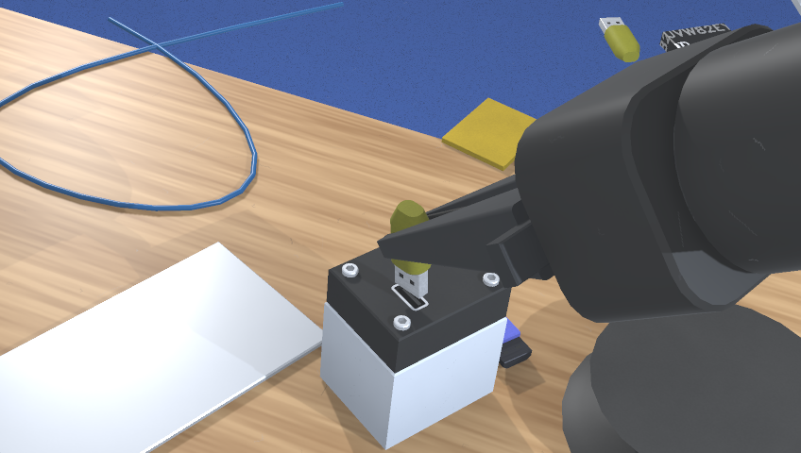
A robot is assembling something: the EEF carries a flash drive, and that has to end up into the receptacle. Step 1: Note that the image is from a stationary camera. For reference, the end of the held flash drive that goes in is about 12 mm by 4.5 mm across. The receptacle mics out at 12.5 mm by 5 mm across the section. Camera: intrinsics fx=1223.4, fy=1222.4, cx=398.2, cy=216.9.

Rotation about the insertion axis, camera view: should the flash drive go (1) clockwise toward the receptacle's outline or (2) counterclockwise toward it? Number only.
1

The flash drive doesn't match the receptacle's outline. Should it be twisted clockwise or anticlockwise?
clockwise

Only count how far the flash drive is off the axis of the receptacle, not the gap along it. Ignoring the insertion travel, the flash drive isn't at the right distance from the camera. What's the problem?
It's too close to the camera.

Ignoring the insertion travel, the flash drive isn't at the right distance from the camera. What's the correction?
Move it farther from the camera.

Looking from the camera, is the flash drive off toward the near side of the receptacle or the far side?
Near side

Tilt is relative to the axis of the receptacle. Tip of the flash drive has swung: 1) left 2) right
2

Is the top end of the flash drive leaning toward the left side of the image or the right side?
Left side
